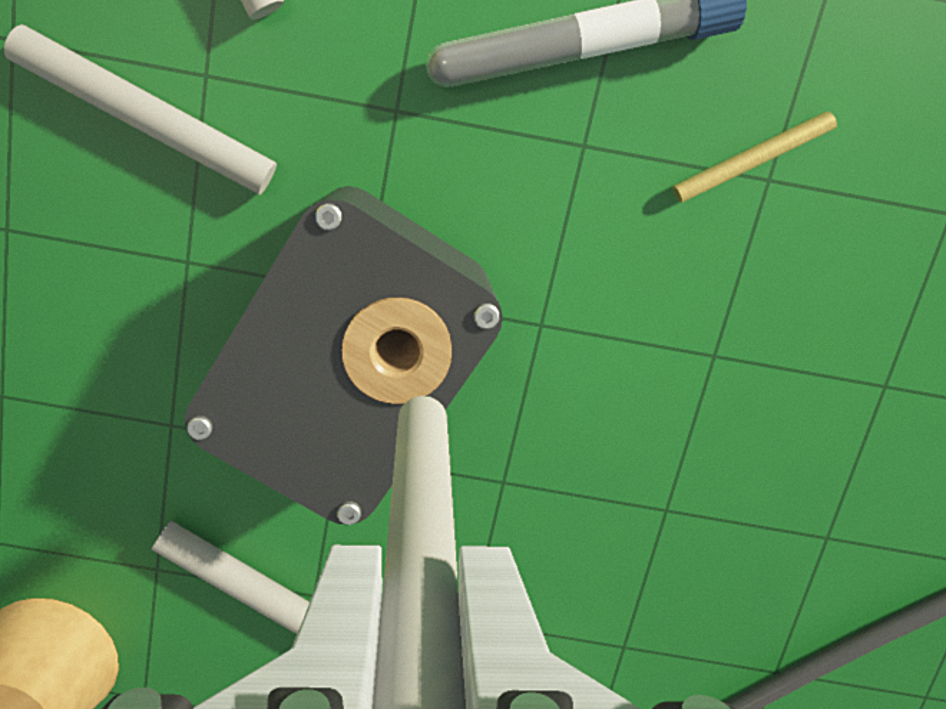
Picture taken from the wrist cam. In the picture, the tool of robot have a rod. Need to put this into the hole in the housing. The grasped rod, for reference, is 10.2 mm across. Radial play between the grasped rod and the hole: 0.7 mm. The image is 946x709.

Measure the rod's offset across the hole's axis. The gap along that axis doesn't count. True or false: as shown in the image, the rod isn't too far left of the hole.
True
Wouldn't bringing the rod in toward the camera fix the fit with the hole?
Yes
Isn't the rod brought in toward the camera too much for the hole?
No
